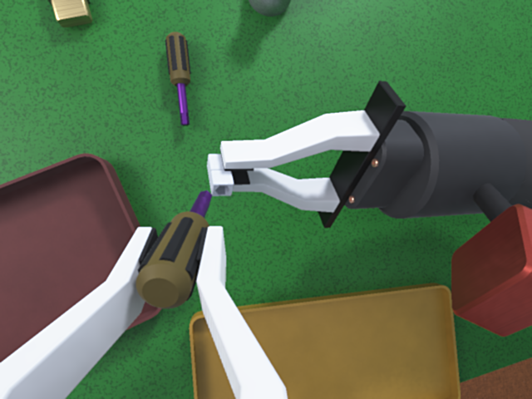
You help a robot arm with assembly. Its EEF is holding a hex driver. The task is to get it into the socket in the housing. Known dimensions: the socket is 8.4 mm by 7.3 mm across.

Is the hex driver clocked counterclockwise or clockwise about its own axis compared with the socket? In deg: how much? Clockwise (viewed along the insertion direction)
22.2° counterclockwise

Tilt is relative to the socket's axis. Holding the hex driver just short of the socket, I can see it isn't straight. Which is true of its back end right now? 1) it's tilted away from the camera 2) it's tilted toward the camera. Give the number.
2

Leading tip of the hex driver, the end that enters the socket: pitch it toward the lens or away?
Toward the lens

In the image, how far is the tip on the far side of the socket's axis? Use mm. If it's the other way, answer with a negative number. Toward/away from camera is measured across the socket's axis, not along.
-0.4

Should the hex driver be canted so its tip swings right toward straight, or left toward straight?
Left

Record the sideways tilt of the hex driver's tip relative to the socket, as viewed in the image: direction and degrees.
Right, 11.6°
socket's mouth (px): (222, 190)
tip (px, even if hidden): (205, 196)
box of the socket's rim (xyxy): [215, 185, 229, 194]
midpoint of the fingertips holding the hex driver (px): (183, 243)
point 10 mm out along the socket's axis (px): (225, 204)
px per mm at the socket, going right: 1.9
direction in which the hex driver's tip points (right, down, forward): [0.00, -0.38, 0.93]
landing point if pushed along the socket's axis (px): (205, 192)
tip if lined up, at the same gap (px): (223, 194)
